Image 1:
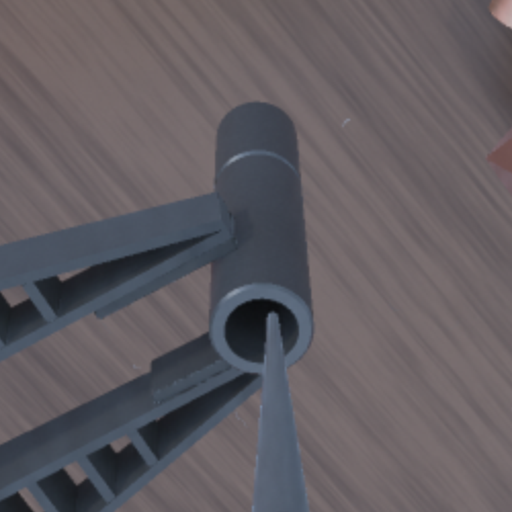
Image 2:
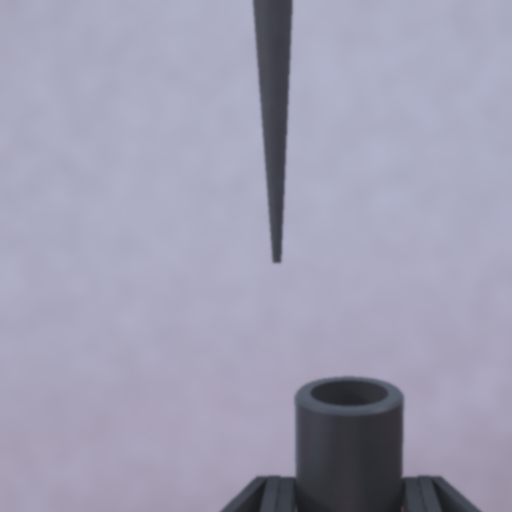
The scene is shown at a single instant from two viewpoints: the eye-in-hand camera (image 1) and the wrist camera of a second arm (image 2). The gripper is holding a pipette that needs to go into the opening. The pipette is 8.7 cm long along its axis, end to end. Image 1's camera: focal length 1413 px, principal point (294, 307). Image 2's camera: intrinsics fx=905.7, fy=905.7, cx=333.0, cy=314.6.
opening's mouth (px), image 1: (261, 331)
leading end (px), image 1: (272, 316)
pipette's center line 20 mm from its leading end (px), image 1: (276, 415)
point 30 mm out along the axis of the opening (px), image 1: (265, 471)
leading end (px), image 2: (276, 262)
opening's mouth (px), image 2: (349, 392)
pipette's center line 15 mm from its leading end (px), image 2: (275, 139)
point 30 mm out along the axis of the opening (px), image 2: (350, 143)
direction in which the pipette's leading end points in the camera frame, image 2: [0.00, 0.97, 0.25]
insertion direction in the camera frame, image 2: [0.00, 0.97, 0.25]
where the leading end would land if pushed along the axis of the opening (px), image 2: (278, 377)
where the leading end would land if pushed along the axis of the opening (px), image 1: (270, 256)
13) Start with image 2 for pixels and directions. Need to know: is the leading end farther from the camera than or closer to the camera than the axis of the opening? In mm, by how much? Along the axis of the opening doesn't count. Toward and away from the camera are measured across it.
6.2 mm farther
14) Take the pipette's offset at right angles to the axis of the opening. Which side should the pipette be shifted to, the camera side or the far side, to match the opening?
The camera side, 6.2 mm.
